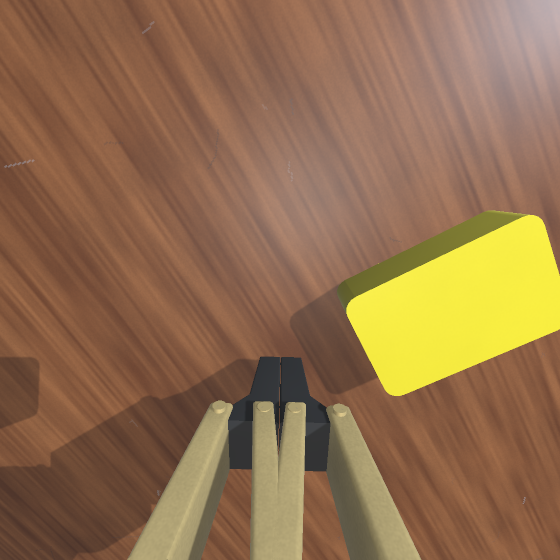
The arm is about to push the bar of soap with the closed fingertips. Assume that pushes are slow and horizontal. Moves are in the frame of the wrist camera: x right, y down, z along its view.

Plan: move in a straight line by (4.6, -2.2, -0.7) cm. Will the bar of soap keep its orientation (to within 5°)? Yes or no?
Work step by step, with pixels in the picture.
The push goes from (280, 376) to (386, 330).
In the picture, it goes mostly right.
The center of mass is at (443, 303).
The push's line passes through the center of mass.
Pushing right, through the center of mass, slides it with almost no turn.
Answer: Yes
